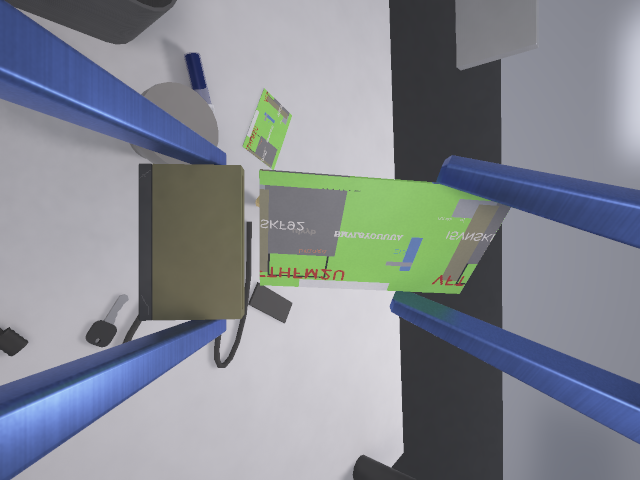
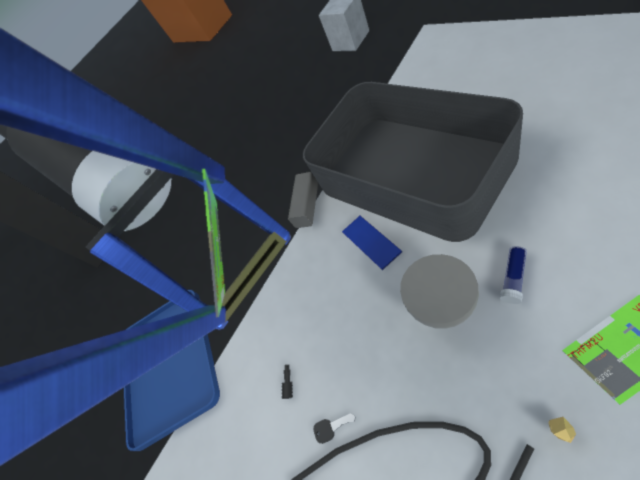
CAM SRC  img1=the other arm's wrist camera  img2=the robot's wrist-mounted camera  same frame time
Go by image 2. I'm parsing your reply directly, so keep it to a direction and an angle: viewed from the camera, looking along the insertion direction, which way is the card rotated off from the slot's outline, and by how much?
counterclockwise 43°
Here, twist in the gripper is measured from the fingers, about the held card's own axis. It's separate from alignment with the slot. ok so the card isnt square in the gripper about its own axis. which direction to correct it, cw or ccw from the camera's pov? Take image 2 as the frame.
cw
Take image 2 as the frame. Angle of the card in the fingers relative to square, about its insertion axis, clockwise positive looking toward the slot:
-5°
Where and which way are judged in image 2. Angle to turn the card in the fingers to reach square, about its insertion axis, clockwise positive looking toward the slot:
+5°
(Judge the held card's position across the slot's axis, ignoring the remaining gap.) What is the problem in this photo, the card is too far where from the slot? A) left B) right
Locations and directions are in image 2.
A
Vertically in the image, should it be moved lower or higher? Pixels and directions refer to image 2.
Lower
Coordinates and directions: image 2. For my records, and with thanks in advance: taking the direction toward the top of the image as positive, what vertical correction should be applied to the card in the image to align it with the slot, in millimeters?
-17 mm
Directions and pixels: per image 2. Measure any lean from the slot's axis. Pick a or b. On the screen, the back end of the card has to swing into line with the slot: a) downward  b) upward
b
